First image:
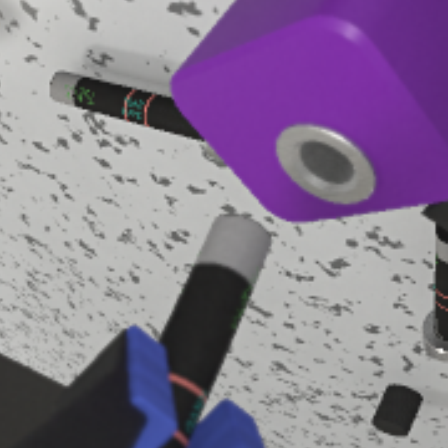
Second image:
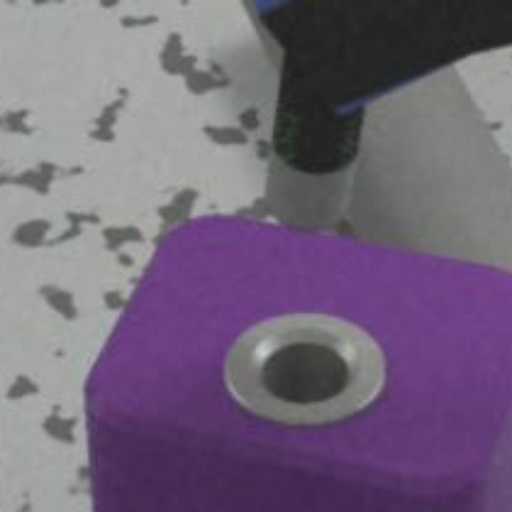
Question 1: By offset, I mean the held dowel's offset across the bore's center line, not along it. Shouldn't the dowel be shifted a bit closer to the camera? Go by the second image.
Yes
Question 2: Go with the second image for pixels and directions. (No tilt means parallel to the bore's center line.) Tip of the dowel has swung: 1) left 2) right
1
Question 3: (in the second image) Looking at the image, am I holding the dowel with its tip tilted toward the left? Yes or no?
Yes
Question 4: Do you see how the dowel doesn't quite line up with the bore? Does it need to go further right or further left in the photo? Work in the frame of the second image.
It needs to go further left.
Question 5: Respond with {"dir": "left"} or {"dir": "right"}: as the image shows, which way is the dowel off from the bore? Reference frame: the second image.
{"dir": "right"}
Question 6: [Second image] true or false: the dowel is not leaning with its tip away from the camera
false
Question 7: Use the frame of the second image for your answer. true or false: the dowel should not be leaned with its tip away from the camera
true
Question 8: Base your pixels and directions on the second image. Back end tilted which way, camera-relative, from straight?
Toward the camera.
